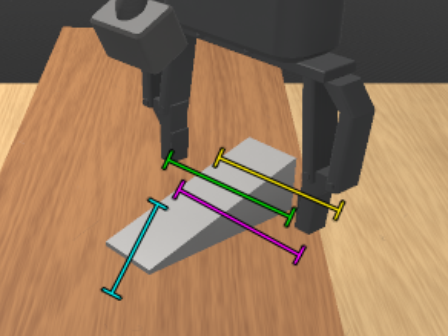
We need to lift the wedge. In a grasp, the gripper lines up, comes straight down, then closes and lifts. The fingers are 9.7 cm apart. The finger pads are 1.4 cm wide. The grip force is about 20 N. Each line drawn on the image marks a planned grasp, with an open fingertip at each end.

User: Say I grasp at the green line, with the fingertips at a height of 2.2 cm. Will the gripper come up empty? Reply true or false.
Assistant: false
